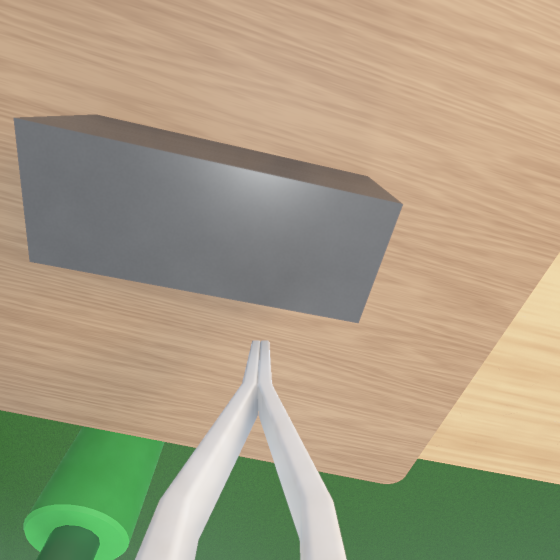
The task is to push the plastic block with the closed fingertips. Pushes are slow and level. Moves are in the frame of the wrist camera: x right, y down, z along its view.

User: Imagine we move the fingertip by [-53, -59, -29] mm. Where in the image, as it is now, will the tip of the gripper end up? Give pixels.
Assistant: [125, 225]

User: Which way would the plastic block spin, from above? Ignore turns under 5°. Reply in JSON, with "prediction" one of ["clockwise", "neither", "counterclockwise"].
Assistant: {"prediction": "clockwise"}

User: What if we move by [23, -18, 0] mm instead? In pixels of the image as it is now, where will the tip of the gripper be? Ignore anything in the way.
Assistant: [308, 319]

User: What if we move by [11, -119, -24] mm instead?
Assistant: [283, 83]
